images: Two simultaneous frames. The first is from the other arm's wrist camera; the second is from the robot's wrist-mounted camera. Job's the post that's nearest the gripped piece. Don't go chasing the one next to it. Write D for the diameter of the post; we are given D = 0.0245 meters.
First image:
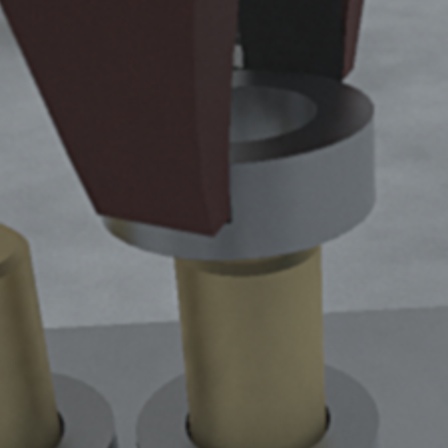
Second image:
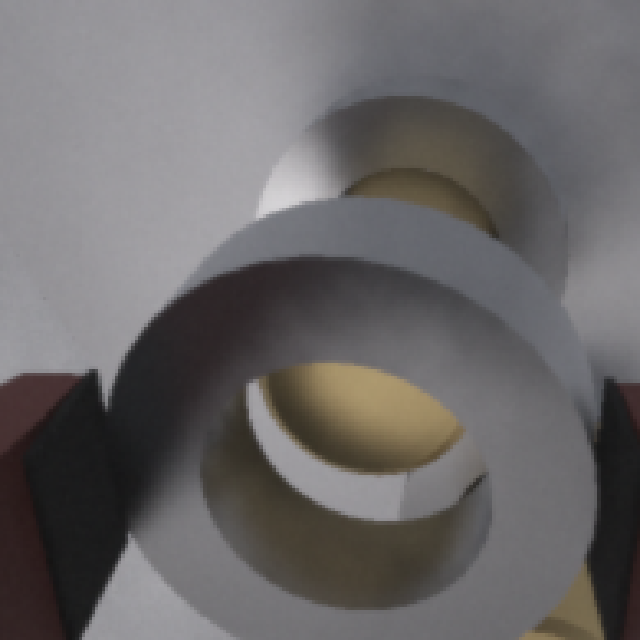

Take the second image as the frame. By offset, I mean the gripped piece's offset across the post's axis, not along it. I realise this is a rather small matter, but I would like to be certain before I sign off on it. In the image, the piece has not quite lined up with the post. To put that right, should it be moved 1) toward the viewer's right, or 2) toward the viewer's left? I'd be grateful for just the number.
2
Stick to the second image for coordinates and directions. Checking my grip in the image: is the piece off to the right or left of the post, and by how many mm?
Right, 1.9 mm
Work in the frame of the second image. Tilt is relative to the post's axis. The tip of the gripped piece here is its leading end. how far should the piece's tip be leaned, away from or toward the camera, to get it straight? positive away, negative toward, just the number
+2°
